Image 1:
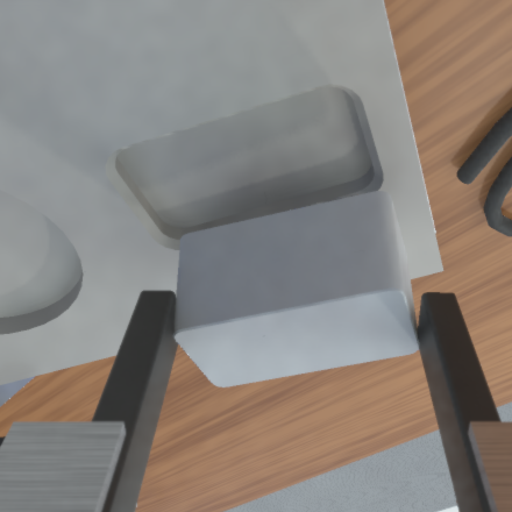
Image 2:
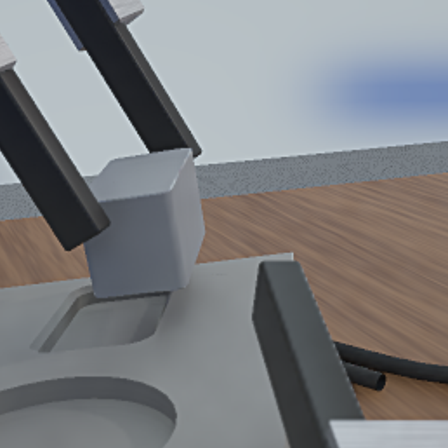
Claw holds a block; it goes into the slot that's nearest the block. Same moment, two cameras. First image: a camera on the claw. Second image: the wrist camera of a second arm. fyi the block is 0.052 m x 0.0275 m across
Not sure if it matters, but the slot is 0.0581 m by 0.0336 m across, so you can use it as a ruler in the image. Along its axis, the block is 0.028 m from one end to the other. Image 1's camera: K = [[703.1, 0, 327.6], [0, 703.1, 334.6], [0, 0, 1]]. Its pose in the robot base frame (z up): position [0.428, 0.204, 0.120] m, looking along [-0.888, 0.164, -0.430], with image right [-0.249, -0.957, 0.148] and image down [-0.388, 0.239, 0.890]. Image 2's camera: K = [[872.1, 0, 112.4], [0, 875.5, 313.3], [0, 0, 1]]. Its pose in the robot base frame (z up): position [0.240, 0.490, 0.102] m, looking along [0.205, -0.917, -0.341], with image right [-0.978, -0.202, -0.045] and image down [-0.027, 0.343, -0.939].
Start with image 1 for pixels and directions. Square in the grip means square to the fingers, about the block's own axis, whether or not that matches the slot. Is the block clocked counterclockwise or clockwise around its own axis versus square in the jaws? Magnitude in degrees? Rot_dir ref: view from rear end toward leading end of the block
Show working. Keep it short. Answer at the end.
Across its leading end, its midline runs from [199, 268] to [399, 225]
Square in the fingers, that would run from [191, 249] to [400, 245]
So it's rolled about 17° counterclockwise
=> 17 deg counterclockwise

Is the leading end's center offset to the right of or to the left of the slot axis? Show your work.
Leading end at [296, 247], slot at [249, 176]
Gap along the axis ≈ 12.0 mm
Pushed straight in, it lands at [292, 212]
Its miss has a component of 39.5 px right
Scale that way ≈ 4.01 px/mm
Offset = 39.5 / 4.01 = 9.9 mm
=> Right

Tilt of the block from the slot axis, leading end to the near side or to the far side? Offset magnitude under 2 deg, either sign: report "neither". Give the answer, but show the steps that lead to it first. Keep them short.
If it were straight, the block would be seen about 49° from end-on
It's seen about 50° from end-on
Its rear end leans 50 - 49 = 1° to the far side, so its leading end points to the near side
=> neither

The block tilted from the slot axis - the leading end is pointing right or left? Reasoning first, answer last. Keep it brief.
Leading end at [296, 247]
20 mm back along its center line: [298, 313]
If it were straight, that would be at [303, 312]
The difference has a component of 5.0 px left
At about 4.28 px/mm, that's 5.0 / 4.28 = 1.2 mm
Its rear end leans asin(1.2 / 20) = 3° that way, so its leading end points right
=> Right

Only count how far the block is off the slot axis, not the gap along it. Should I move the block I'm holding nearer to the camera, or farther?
I should move it nearer.

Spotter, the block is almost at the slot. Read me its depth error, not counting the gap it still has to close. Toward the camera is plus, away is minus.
-13.5 mm

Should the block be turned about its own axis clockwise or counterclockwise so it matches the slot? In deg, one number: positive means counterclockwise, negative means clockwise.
+1
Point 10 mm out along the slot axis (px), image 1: [251, 206]
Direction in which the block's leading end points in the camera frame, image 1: [-0.05, -0.84, 0.54]
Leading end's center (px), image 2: [153, 262]
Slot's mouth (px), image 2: [108, 310]
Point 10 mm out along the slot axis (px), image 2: [102, 280]
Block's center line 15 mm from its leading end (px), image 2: [145, 216]
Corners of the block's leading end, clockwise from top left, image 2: [126, 240], [206, 230], [186, 289], [92, 299]
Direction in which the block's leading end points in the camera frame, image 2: [0.19, 0.91, 0.36]
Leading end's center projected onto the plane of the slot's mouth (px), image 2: [160, 299]
